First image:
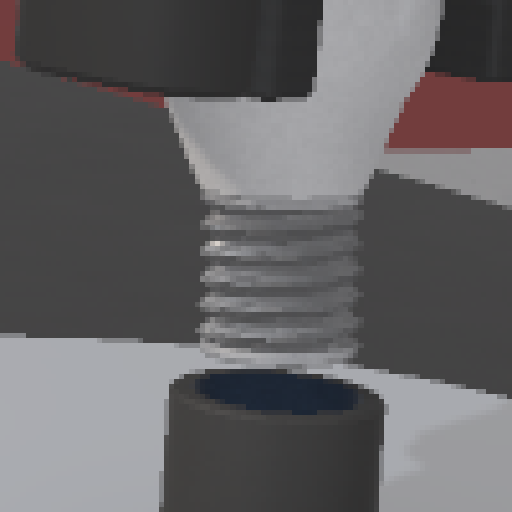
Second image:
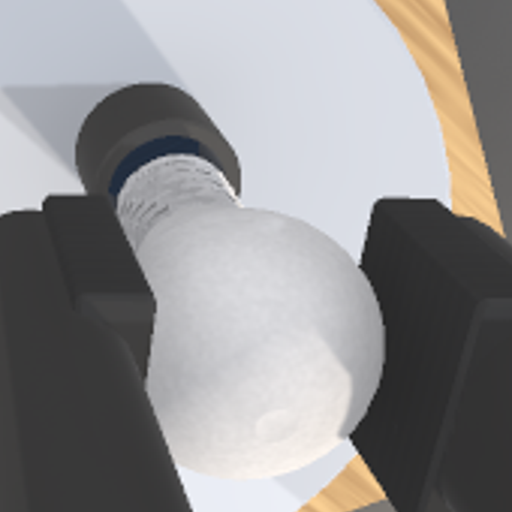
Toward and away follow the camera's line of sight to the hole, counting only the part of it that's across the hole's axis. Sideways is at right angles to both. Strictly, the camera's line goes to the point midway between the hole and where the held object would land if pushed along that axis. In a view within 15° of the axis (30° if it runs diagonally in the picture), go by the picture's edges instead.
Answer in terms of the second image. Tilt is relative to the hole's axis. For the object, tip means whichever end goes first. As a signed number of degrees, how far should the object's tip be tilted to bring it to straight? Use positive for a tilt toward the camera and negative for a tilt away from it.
-3°
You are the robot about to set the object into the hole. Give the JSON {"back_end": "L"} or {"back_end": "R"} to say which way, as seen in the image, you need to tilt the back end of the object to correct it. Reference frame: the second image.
{"back_end": "R"}
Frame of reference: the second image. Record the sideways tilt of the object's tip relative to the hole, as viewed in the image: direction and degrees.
Right, 2°
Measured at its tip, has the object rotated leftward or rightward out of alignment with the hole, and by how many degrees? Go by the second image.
Rightward, 2°
